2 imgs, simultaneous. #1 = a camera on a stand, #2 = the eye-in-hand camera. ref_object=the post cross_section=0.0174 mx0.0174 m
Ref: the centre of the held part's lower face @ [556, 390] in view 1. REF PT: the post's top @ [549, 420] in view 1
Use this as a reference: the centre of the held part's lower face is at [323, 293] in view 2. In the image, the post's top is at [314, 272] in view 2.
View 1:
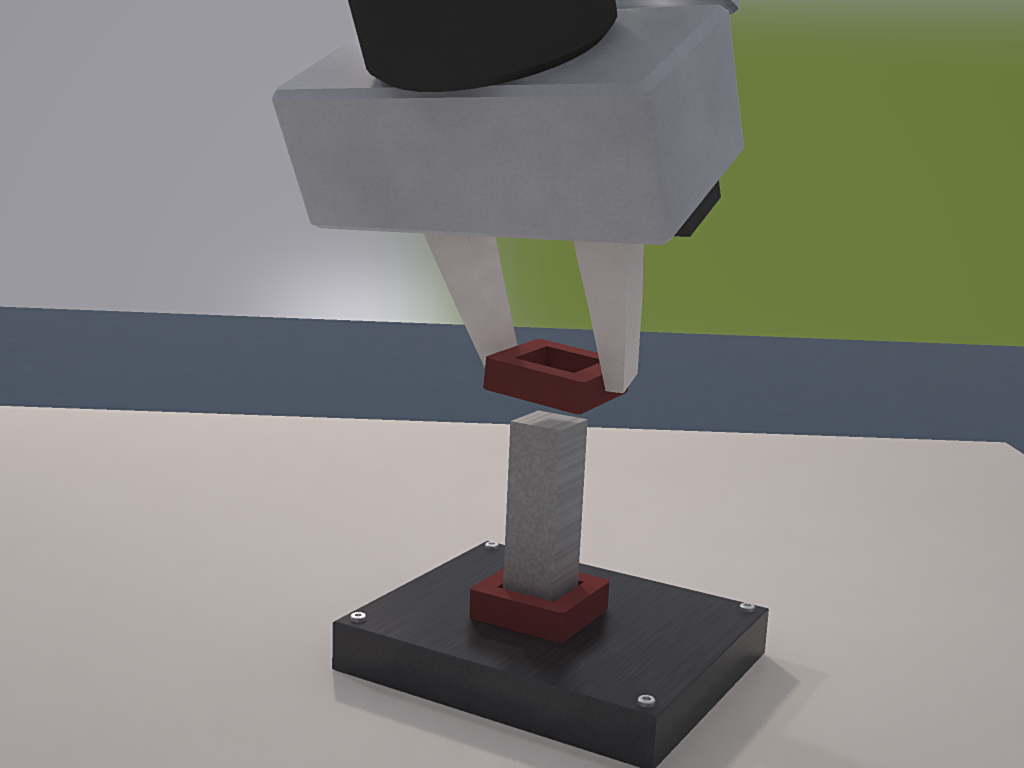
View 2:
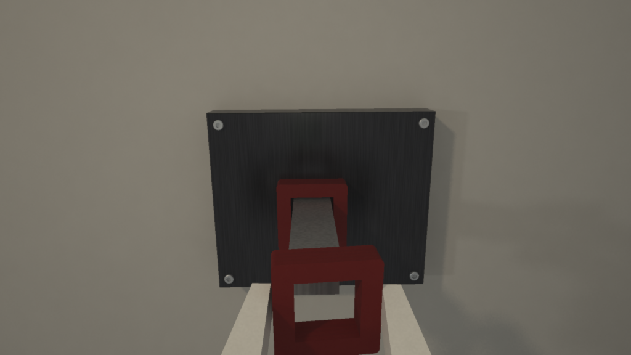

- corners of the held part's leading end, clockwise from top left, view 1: [480, 388], [535, 368], [629, 392], [579, 415]
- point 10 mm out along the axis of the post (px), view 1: [551, 388]
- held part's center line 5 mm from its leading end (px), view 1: [558, 374]
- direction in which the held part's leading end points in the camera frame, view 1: [-0.10, 0.95, 0.28]
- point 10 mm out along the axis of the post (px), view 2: [314, 287]
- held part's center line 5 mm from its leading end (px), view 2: [325, 302]
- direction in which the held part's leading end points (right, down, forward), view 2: [-0.11, -0.29, 0.95]
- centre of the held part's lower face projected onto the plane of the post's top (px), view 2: [322, 277]
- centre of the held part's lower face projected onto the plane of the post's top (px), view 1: [554, 423]
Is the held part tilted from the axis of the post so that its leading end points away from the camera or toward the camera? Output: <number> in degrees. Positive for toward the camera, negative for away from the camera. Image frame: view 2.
2
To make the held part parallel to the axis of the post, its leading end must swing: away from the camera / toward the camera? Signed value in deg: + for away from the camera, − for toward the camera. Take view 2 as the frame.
2
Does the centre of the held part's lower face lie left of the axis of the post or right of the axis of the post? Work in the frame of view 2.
right
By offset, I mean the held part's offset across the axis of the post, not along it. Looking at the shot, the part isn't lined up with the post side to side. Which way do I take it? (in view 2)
Left
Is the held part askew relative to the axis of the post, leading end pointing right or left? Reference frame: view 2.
left
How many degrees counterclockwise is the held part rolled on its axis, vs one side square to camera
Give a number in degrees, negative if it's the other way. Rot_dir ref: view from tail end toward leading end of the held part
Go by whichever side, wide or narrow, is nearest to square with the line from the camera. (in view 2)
-11
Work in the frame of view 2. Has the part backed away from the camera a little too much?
Yes
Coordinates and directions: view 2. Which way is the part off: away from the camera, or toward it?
away
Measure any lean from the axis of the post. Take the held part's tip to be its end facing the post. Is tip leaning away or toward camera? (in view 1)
away
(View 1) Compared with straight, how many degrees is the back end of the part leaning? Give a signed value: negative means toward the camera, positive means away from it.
-4°
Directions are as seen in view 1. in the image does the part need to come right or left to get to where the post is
left
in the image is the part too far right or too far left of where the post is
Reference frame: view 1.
too far right
